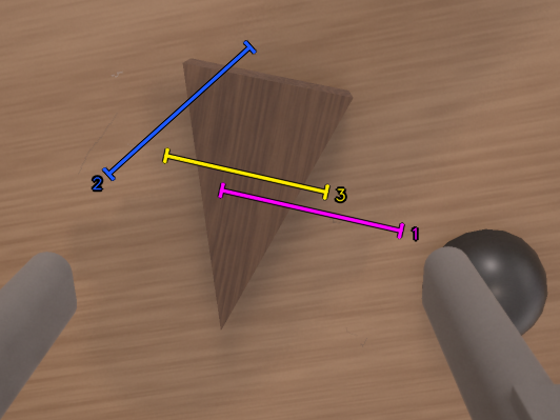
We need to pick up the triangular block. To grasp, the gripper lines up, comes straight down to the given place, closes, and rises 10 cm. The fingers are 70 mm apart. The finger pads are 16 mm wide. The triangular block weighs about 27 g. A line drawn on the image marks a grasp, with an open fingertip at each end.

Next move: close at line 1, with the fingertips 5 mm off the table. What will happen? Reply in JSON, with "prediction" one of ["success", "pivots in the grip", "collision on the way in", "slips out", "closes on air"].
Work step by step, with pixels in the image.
Open fingertips: (221, 190) and (400, 230)
Way in: a finger hits the triangular block at (214, 177).
Answer: {"prediction": "collision on the way in"}
